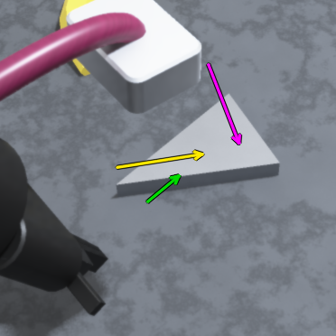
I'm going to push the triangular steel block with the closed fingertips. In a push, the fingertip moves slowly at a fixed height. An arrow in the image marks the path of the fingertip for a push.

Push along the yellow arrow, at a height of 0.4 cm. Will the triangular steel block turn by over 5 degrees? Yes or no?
Yes
